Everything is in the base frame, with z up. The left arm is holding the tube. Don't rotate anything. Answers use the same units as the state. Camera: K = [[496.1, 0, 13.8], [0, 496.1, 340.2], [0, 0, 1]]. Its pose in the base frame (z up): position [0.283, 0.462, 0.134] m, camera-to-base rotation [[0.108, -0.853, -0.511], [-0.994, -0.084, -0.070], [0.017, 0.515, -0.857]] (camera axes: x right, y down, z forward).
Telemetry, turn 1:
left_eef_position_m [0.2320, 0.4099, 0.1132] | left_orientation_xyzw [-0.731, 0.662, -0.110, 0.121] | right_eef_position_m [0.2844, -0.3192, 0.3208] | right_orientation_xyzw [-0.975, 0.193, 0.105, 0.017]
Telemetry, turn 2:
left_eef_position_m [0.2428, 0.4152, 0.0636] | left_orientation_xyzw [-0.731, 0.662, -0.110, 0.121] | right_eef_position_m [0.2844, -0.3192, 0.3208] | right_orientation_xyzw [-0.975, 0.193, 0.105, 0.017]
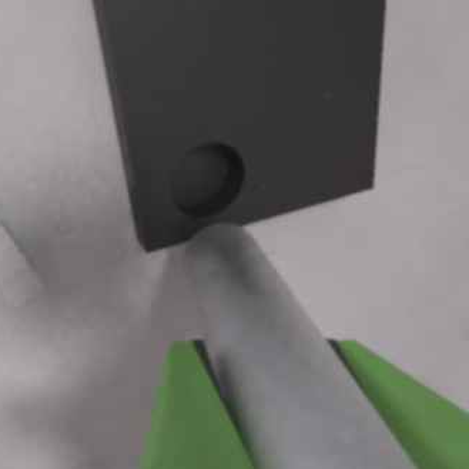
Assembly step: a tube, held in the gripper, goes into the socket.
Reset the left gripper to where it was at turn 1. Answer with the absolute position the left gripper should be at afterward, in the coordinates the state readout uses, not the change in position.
[0.2320, 0.4099, 0.1132]

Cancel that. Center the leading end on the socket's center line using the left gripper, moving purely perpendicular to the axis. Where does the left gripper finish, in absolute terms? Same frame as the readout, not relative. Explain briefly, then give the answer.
Now at [0.2428, 0.4152, 0.0636]
Move by [0.0162, 0.0054, 0.0000]
x: 0.2428 + 0.0162 = 0.2590
y: 0.4152 + 0.0054 = 0.4206
z: 0.0636 + 0.0000 = 0.0636
Answer: [0.2590, 0.4206, 0.0636]

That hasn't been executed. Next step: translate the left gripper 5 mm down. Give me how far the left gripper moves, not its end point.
[0.0000, 0.0000, -0.0050]
